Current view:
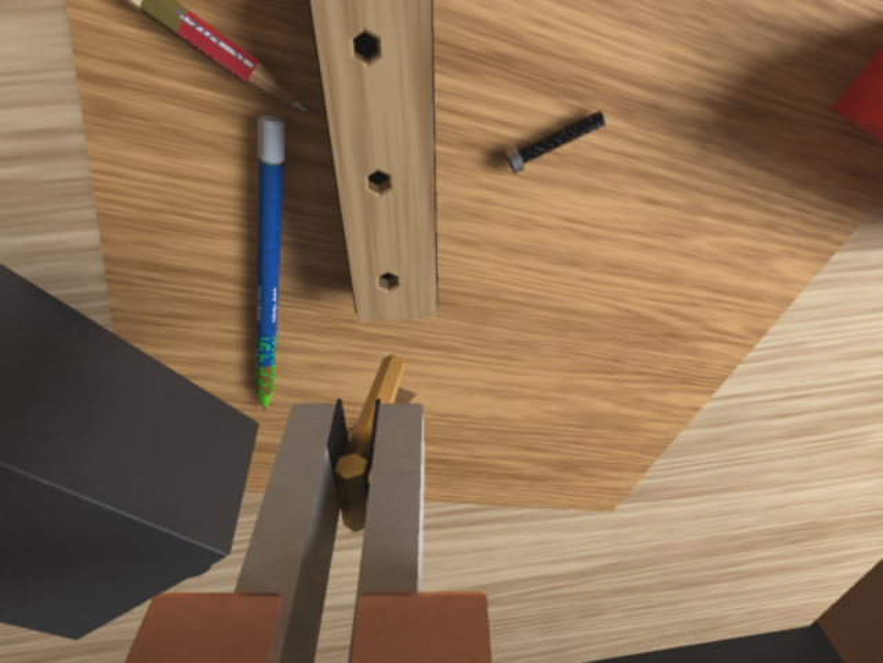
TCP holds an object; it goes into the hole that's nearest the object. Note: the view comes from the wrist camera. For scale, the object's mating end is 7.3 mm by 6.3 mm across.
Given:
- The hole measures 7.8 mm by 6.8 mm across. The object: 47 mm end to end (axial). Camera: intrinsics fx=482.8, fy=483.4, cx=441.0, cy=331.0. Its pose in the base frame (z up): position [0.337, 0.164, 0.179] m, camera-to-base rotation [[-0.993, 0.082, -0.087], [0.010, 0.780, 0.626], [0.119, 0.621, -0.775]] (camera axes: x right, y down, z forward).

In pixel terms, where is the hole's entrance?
(387, 282)
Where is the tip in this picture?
(394, 362)
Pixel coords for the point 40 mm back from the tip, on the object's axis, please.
(356, 466)
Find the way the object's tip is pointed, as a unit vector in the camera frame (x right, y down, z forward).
[0.14, -0.54, 0.83]
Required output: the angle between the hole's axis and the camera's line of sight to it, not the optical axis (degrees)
33 degrees
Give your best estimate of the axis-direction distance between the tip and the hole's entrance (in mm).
45 mm
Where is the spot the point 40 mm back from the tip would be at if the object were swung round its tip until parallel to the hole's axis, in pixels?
(401, 477)
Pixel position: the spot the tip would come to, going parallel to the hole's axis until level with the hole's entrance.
(388, 281)
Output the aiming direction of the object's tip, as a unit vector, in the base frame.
[-0.25, 0.10, -0.96]
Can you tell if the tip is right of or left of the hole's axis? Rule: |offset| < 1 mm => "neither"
neither
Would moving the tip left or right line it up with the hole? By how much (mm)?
Left, 1 mm
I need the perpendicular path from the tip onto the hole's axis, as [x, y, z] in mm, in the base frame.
[0.5, 0.4, 0.0]
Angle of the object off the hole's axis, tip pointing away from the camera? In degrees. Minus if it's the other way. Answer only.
+6
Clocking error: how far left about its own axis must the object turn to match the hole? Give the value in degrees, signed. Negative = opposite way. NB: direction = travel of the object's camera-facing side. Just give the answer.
+1
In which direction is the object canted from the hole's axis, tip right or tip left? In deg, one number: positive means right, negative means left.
+15
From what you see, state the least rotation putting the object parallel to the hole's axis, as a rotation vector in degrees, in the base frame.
[-6, -15, 0]
